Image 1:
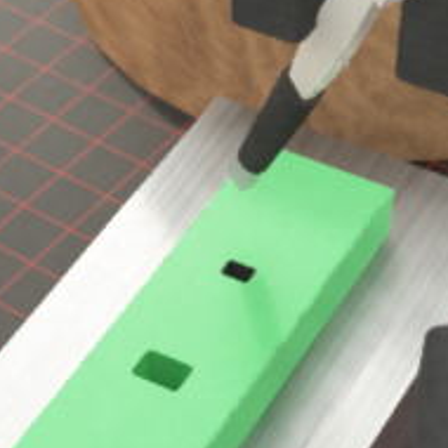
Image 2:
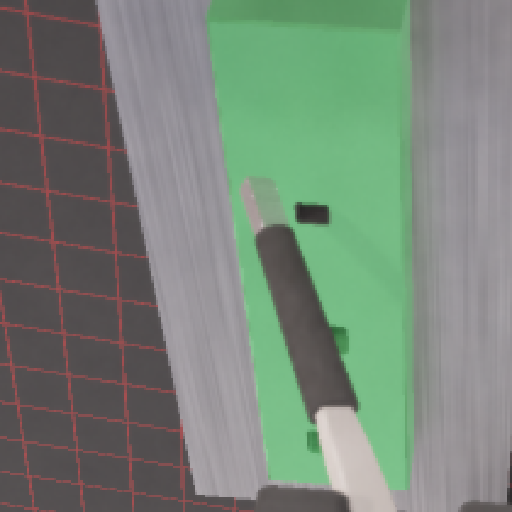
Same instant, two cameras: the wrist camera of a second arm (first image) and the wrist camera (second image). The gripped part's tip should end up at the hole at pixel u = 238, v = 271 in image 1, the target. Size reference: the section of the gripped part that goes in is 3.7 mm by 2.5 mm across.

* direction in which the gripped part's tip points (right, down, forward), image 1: [-0.21, 0.25, 0.95]
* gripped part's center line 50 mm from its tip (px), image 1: (344, 19)
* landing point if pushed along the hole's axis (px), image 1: (239, 217)
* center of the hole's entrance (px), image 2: (312, 214)
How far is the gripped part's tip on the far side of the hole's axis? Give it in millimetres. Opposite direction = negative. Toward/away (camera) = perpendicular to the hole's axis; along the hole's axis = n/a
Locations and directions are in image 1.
+11
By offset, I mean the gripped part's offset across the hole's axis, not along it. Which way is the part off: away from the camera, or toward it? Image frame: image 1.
away
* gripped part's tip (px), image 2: (255, 182)
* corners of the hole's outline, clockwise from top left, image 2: (294, 203), (328, 205), (329, 225), (296, 222)
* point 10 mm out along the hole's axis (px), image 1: (239, 218)
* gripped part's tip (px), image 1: (240, 179)
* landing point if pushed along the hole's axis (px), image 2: (266, 145)
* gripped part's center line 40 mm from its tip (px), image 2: (355, 474)
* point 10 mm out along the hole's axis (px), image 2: (300, 265)
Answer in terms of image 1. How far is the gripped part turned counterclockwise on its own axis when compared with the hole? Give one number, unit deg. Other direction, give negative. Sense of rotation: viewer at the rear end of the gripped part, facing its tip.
-29
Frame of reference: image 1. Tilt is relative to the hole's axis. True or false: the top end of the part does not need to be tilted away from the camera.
False
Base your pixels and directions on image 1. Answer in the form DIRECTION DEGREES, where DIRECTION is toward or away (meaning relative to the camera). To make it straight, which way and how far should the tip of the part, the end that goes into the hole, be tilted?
toward 26
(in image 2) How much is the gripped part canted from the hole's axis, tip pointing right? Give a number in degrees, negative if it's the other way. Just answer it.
-27
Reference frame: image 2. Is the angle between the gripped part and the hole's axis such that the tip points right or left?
left
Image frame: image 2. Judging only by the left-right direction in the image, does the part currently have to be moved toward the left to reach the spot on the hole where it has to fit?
No
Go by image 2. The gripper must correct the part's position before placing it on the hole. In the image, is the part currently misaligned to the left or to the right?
To the left
